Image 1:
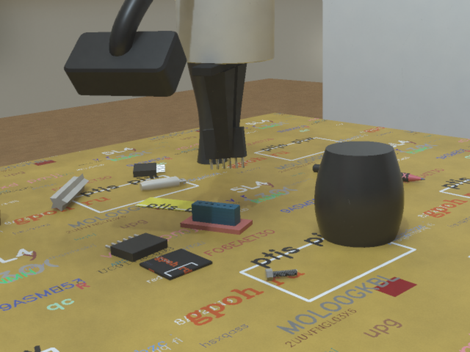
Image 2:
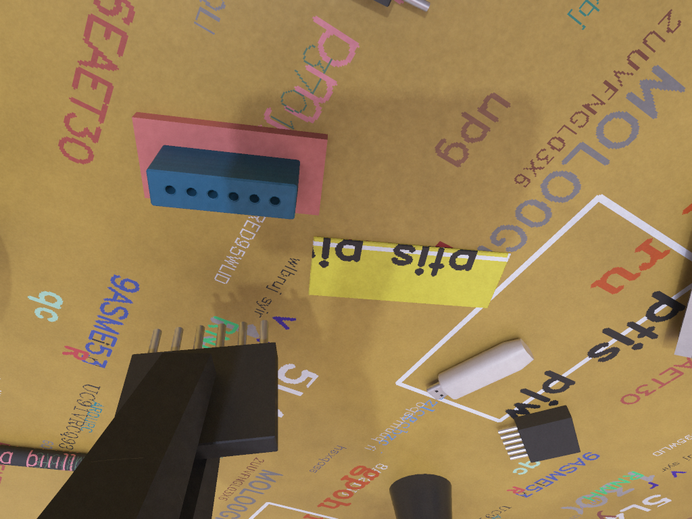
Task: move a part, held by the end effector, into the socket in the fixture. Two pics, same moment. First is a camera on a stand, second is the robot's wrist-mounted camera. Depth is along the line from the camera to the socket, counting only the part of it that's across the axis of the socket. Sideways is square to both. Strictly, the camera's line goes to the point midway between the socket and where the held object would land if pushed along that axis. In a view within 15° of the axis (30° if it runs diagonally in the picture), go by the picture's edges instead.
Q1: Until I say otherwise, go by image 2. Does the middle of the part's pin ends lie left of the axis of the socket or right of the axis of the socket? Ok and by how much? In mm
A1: 6.8 mm right
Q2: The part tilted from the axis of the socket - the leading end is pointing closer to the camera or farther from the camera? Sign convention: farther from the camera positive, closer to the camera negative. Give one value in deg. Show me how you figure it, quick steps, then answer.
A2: If it were straight, the part would be seen about 49° from end-on
It's seen about 51° from end-on
Its rear end leans 51 - 49 = 2° farther from the camera, so its leading end points closer to the camera
Answer: -2
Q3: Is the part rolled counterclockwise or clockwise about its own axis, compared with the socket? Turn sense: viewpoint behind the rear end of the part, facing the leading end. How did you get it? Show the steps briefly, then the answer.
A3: Across its leading end, its midline runs from (154, 331) to (267, 322)
Matched to the socket, that would run from (153, 326) to (267, 327)
So it's rolled about 8° counterclockwise
Answer: Counterclockwise
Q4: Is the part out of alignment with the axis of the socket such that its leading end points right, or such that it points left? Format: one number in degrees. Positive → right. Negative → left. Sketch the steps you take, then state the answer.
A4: Leading end at (211, 326)
10 mm back along its center line: (206, 361)
If it were straight, that would be at (202, 359)
The difference has a component of 4.9 px right
At about 4.55 px/mm, that's 4.9 / 4.55 = 1.1 mm
Its rear end leans asin(1.1 / 10) = 6° that way, so its leading end points left
Answer: -6
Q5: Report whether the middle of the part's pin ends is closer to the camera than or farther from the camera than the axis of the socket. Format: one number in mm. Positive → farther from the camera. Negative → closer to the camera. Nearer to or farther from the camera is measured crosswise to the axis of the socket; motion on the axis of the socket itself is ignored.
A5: 22.9
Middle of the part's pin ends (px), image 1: (227, 168)
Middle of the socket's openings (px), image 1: (215, 204)
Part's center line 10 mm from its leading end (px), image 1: (226, 155)
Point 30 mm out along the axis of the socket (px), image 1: (213, 165)
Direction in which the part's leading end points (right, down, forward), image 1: [0.11, 0.98, 0.18]
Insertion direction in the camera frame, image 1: [0.04, 0.96, 0.27]
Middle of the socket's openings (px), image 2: (222, 196)
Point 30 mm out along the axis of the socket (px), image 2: (193, 276)
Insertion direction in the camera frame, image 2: [-0.01, -0.62, 0.78]
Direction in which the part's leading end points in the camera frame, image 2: [-0.10, -0.67, 0.74]
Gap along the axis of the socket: 21.3 mm
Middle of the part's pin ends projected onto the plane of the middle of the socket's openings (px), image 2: (227, 270)
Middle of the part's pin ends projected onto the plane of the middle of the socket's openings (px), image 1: (228, 195)
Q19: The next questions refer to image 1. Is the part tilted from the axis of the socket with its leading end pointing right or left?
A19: Right
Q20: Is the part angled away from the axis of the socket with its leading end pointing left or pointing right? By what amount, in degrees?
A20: 4° right
